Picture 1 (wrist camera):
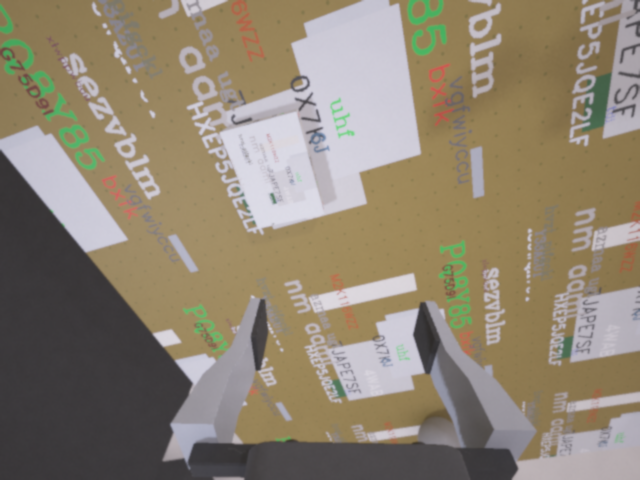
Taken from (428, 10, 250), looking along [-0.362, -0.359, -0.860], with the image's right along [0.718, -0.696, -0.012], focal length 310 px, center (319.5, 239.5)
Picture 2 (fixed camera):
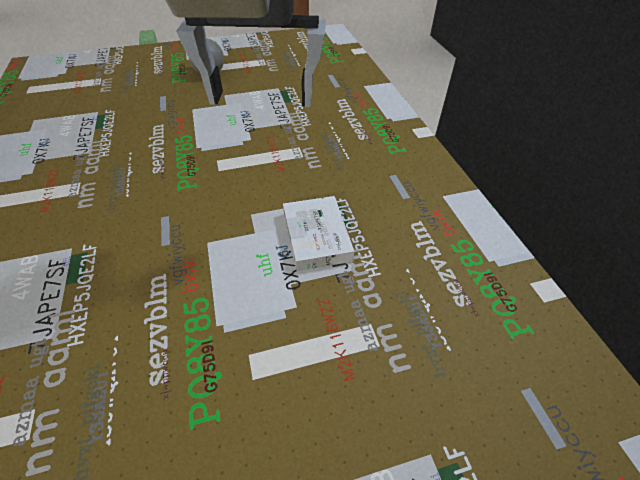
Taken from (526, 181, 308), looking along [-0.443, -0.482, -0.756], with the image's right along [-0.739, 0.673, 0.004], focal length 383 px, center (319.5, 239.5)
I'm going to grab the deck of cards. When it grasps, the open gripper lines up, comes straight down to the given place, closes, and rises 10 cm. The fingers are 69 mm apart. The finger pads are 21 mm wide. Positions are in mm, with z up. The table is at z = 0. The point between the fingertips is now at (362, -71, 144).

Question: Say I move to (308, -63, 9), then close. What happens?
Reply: A finger catches its edge, and pushes it aside.
